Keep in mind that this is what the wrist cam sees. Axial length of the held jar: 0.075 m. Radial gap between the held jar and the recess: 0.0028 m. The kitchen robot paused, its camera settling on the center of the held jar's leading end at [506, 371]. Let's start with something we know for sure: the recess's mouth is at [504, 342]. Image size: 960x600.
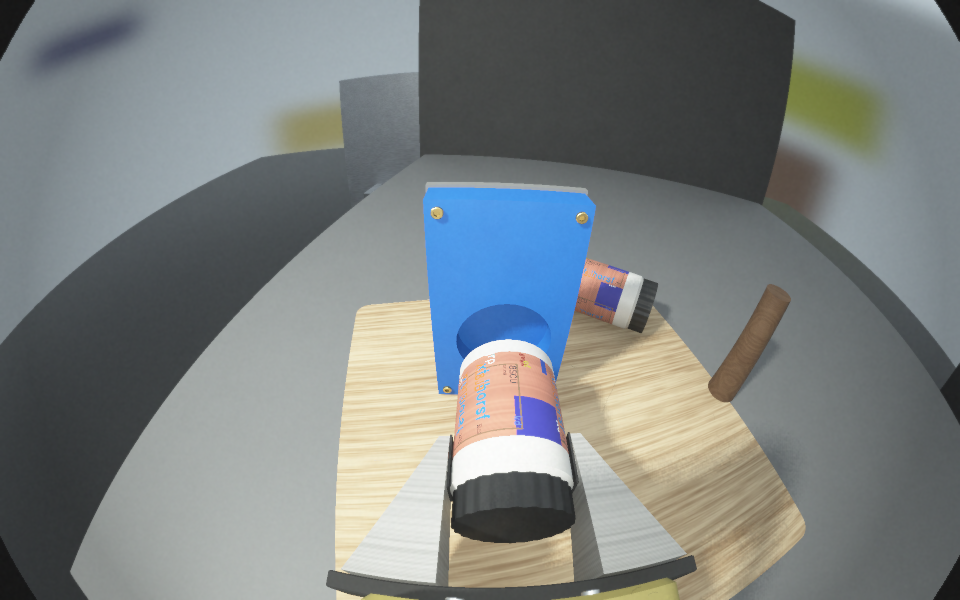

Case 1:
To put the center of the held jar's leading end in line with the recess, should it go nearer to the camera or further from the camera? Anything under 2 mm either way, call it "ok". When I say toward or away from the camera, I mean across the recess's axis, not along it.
ok
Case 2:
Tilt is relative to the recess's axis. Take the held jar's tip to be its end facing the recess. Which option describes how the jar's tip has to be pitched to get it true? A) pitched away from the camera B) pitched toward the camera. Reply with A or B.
B
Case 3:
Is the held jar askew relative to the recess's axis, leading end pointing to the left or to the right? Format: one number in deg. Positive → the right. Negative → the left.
+1
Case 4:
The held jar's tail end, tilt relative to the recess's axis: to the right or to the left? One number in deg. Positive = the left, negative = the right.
+1
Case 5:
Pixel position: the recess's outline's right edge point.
[551, 337]
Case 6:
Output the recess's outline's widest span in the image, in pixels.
95
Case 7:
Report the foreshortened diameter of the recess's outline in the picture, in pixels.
69
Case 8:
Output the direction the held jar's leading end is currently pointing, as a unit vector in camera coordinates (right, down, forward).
[0.01, -0.55, 0.84]
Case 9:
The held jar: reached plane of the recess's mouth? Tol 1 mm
no
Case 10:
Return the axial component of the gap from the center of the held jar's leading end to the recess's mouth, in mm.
20.4
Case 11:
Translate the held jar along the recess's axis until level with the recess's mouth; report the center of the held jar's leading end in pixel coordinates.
[503, 342]
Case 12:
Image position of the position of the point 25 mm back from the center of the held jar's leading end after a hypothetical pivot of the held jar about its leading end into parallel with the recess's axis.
[510, 415]
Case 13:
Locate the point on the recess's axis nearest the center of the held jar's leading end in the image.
[506, 371]
